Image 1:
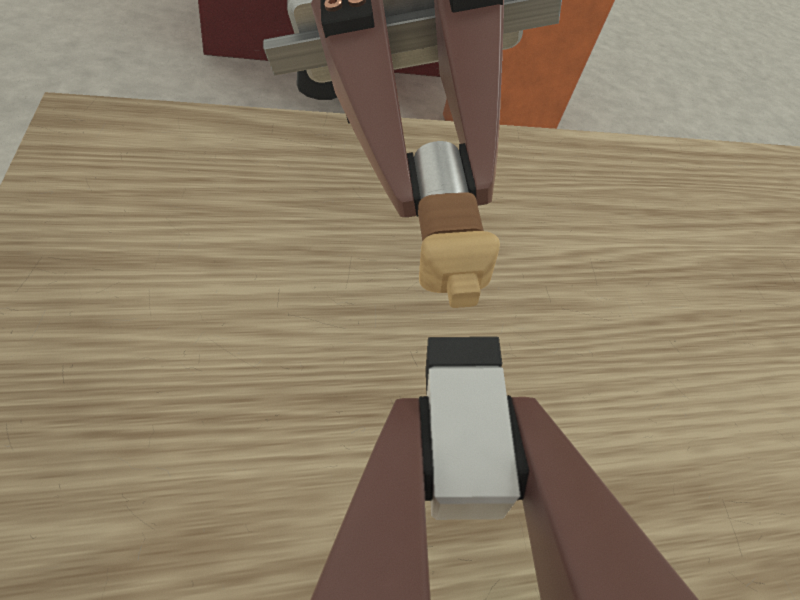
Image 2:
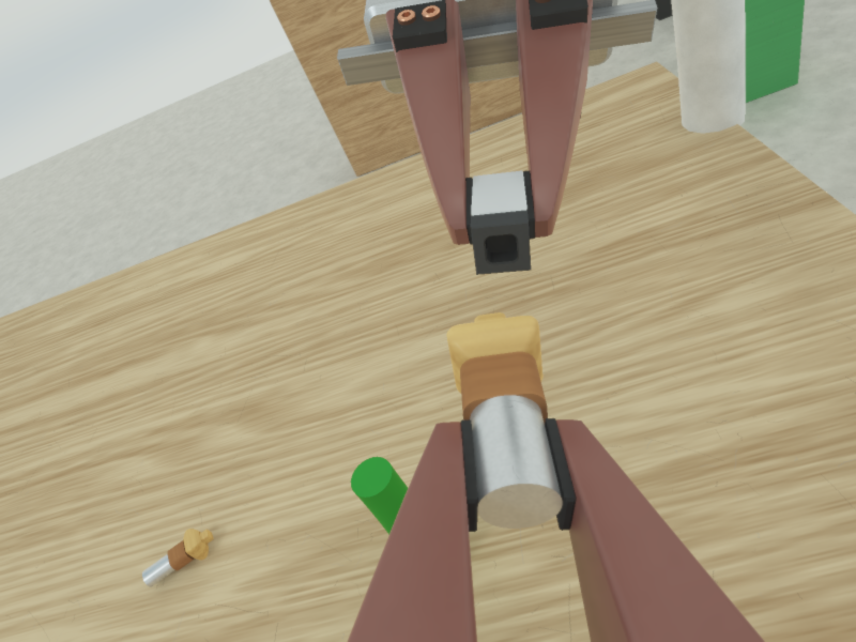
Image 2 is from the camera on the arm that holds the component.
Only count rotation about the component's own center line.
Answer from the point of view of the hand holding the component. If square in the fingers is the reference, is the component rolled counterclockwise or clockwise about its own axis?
Counterclockwise
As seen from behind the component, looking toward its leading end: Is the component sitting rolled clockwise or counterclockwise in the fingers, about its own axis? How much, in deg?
8° counterclockwise
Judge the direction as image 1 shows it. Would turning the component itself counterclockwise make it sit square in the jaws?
Yes
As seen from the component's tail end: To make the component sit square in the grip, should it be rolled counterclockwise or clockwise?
Clockwise
